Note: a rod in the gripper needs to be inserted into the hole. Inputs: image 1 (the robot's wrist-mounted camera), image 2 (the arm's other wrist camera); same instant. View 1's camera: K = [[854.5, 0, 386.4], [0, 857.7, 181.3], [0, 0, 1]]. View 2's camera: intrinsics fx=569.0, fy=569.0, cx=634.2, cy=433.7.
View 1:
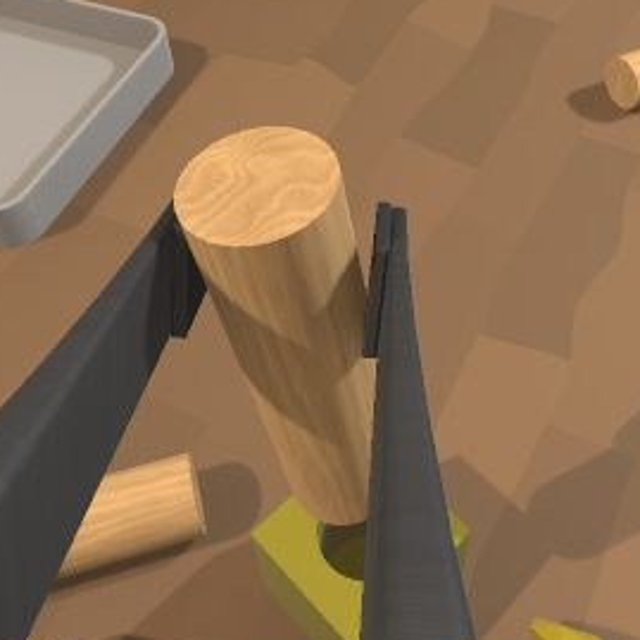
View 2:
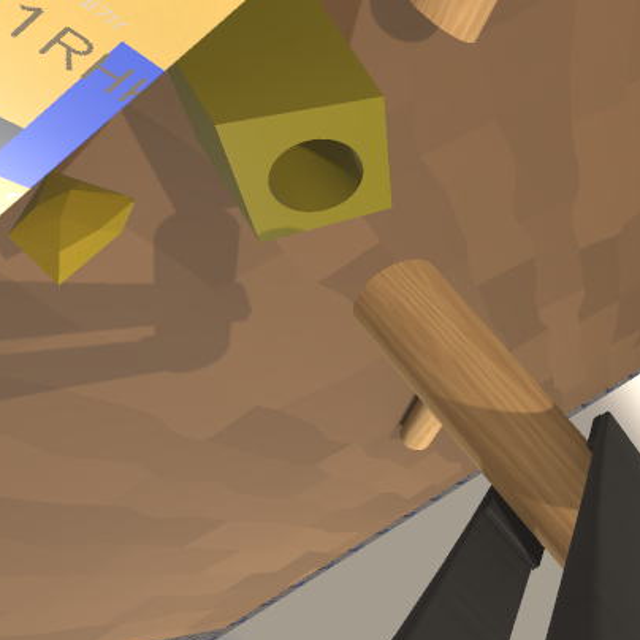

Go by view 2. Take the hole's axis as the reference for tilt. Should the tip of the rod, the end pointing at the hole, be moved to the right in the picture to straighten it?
Yes
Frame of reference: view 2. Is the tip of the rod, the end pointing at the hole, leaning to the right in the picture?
No
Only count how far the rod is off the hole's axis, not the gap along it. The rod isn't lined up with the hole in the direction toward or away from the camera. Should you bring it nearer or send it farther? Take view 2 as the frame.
Farther
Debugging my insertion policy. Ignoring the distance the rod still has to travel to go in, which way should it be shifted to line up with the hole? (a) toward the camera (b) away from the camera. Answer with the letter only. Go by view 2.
b
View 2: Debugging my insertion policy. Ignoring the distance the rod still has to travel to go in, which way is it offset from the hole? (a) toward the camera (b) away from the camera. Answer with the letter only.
a
